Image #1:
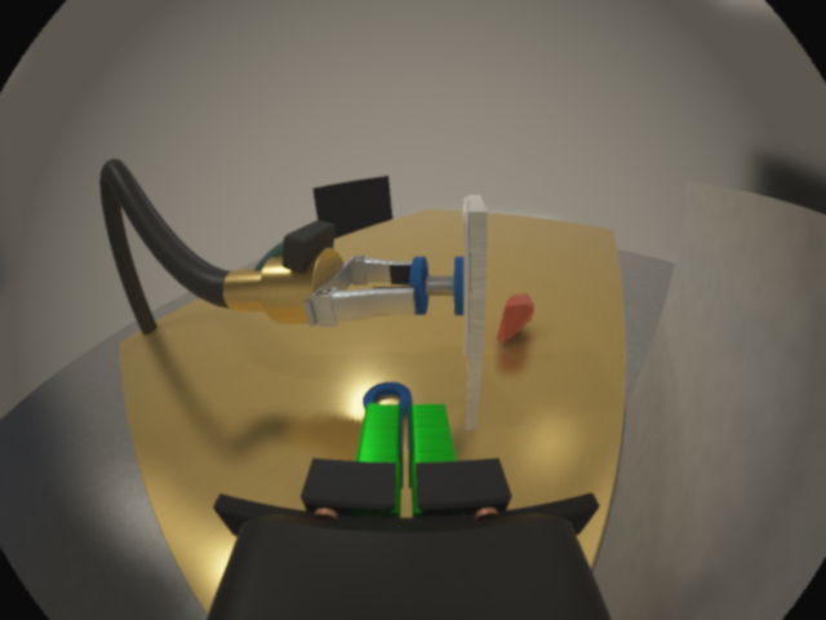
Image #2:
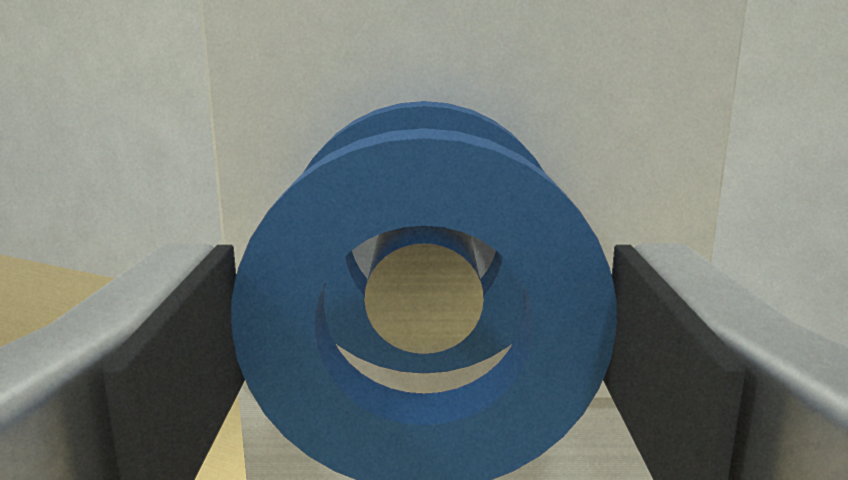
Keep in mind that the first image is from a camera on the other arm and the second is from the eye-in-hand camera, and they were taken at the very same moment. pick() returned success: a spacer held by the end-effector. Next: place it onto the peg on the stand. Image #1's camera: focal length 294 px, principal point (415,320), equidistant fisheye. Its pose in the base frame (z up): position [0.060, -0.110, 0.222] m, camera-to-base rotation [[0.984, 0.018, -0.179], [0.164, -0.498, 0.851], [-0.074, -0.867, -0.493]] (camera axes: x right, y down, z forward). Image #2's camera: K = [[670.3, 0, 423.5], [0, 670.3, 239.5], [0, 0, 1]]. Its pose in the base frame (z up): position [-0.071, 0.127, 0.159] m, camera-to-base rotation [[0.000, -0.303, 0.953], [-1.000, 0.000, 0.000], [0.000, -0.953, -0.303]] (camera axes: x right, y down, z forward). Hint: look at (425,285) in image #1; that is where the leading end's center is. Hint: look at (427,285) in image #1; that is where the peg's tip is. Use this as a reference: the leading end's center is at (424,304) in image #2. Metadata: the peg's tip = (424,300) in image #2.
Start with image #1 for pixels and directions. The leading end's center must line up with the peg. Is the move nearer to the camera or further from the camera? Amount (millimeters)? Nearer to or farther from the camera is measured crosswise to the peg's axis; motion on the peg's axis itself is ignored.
0.0 mm
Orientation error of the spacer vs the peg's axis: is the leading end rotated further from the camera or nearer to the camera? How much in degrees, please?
0°
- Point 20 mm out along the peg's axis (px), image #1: (405,285)
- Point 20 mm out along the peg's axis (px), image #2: (424,363)
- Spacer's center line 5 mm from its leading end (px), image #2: (424,318)
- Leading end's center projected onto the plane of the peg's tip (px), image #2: (424,300)
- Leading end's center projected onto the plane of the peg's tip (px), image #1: (427,285)
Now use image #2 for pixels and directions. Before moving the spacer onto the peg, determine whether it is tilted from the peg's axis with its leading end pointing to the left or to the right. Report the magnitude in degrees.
0°
